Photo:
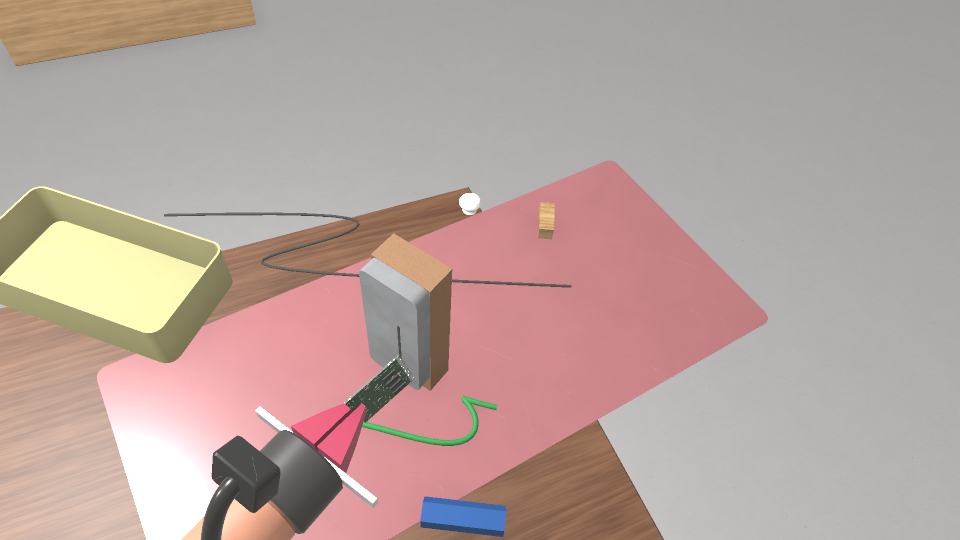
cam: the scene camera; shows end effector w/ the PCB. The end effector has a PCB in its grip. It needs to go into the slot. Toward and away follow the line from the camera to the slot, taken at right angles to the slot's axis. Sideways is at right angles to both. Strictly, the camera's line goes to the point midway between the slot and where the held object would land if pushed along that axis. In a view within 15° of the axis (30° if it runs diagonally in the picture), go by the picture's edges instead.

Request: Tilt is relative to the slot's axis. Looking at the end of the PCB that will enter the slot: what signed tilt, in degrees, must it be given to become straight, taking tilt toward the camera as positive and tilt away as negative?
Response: -19°

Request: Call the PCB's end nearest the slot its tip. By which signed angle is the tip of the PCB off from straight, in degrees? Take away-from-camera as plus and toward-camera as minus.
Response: -19°

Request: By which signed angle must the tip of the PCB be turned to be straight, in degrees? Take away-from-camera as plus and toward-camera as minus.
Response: +19°

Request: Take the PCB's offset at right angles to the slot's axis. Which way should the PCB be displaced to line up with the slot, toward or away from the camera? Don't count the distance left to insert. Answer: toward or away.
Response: away

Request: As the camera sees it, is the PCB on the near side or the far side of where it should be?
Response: the near side

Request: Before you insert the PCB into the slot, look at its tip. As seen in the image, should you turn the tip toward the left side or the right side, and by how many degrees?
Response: The left side, 6 degrees

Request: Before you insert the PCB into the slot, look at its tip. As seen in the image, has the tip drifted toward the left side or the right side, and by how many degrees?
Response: The right side, 6 degrees

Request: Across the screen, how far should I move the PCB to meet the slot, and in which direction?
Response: 17.6 mm to the left
